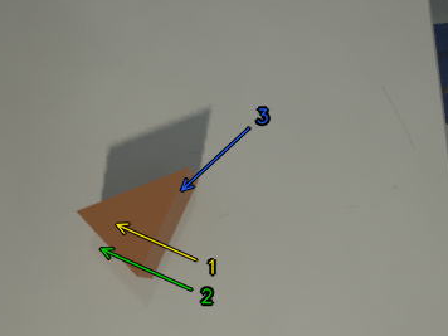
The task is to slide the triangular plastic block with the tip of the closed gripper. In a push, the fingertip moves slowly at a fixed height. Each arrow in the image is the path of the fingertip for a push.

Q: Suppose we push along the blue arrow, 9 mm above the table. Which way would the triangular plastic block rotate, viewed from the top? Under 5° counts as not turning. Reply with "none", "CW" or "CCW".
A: none
